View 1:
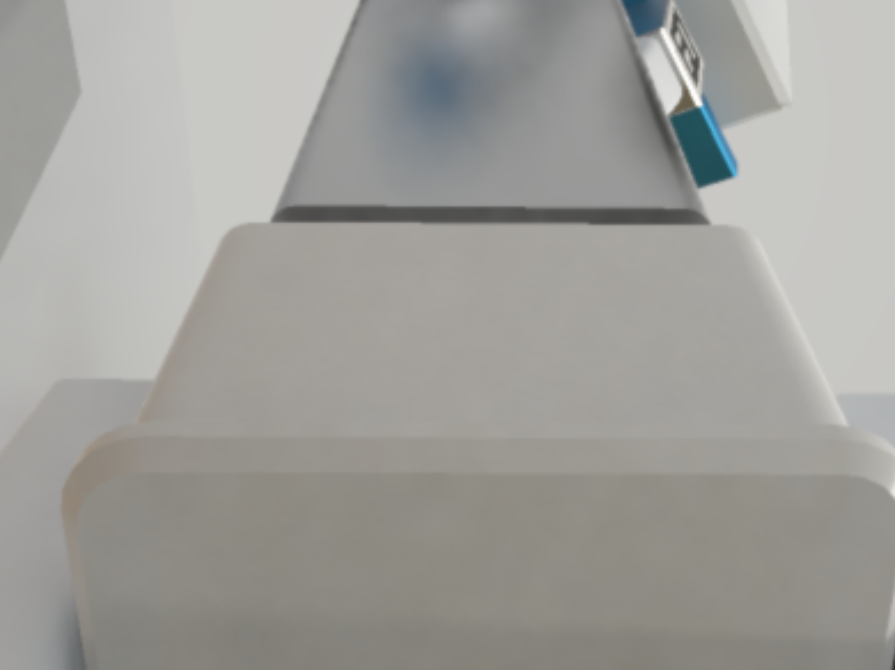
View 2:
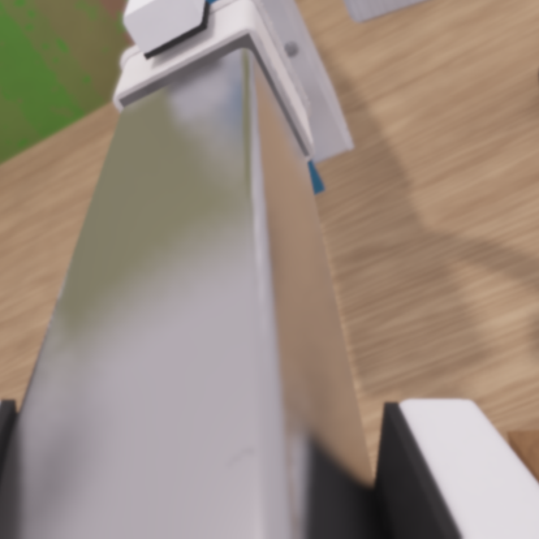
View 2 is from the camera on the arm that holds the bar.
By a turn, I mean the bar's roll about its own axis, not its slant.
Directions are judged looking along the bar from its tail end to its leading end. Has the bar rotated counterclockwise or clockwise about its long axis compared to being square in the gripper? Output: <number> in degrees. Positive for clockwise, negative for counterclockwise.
-29
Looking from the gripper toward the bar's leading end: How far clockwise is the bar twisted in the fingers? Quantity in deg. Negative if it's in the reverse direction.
-29
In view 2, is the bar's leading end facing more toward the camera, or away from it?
away
